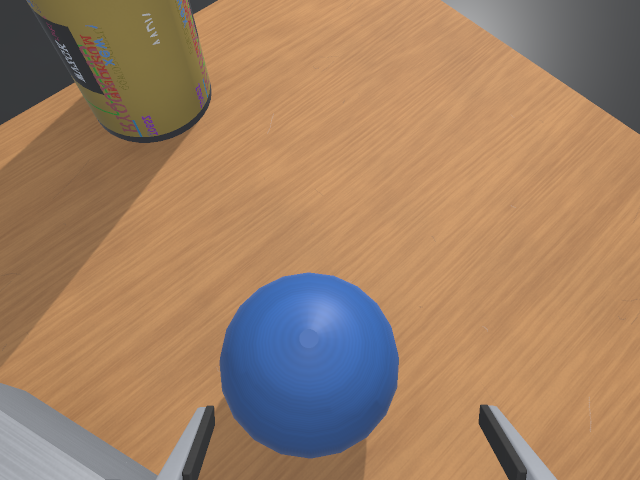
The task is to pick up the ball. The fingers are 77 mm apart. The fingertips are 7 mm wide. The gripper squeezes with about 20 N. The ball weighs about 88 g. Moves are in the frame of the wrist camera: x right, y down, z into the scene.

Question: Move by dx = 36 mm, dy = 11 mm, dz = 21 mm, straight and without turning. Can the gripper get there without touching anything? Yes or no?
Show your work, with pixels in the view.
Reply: Path of the gripper's tip: (347, 414) to (451, 423)
Height above the table: 66 mm to 43 mm
After 22 mm, a finger hits the ball at (280, 412).
Answer: No

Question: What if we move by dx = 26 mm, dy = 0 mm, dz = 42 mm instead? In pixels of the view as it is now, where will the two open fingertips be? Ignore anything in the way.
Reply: (307, 375) and (511, 374)

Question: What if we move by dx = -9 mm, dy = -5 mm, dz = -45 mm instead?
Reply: (123, 469) and (506, 467)

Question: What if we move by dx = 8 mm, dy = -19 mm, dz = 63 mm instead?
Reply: (265, 315) and (449, 315)

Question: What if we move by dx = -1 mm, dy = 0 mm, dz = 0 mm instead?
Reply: (210, 414) and (474, 413)

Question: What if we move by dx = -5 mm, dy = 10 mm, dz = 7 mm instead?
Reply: (204, 438) and (456, 437)

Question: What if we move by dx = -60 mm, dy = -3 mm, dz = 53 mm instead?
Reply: (92, 360) and (285, 359)

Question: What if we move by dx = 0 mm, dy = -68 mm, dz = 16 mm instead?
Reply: (225, 186) and (462, 186)

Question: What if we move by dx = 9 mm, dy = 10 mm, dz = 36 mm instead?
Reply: (260, 406) and (471, 405)
